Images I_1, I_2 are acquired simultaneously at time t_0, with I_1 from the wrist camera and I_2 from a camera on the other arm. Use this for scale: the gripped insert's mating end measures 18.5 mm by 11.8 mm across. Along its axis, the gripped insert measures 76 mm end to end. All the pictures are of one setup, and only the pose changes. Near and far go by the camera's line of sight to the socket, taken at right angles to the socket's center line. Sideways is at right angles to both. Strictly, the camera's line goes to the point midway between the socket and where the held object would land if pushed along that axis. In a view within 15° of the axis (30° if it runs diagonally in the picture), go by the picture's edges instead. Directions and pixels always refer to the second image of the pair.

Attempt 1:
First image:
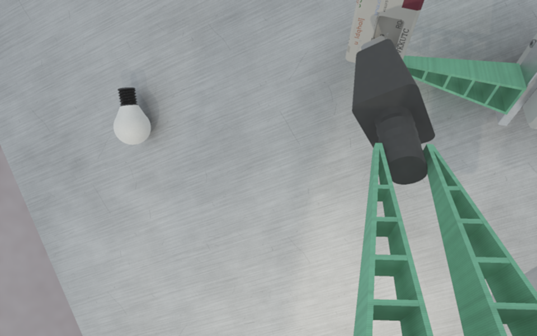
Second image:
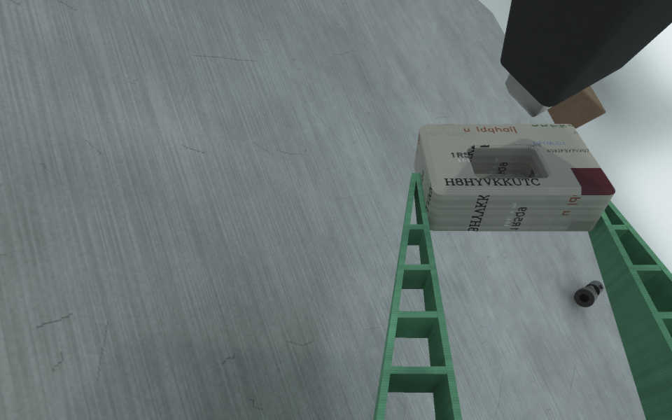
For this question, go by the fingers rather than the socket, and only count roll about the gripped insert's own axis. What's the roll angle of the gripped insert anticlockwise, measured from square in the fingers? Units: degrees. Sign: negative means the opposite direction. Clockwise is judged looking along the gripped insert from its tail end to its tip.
+31.4
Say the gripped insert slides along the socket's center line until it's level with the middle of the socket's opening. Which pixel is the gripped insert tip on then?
(518, 157)

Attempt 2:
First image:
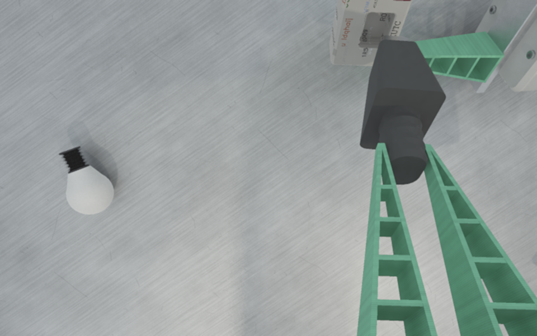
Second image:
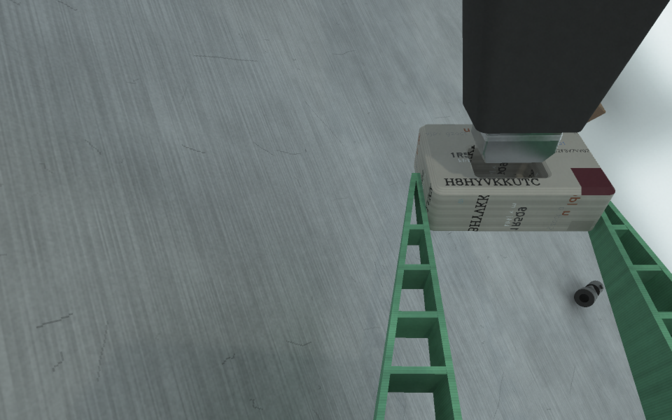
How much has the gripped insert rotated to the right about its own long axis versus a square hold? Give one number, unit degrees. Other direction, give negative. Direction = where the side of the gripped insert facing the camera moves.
0.0
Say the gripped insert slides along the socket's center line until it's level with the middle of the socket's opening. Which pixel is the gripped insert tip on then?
(500, 176)

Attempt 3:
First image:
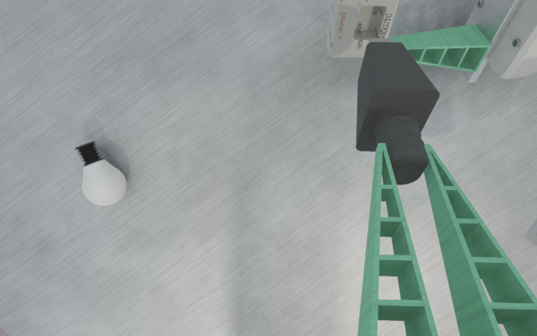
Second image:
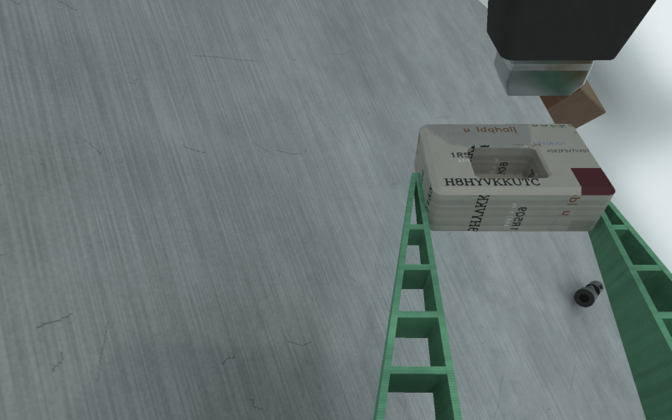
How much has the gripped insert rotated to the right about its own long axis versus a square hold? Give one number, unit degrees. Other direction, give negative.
0.0
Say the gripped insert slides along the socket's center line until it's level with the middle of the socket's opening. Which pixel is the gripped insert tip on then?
(507, 160)
